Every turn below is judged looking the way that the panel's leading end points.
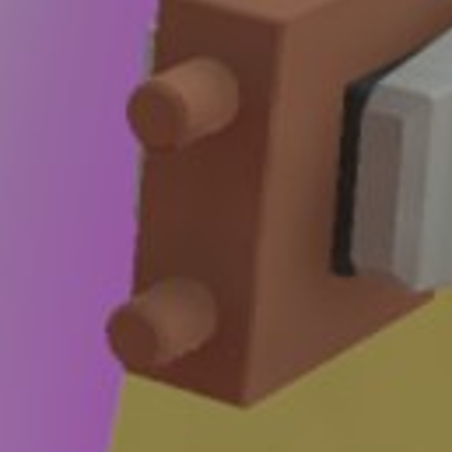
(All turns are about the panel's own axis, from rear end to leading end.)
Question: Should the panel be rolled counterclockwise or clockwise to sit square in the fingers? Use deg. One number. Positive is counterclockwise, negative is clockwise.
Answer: -2
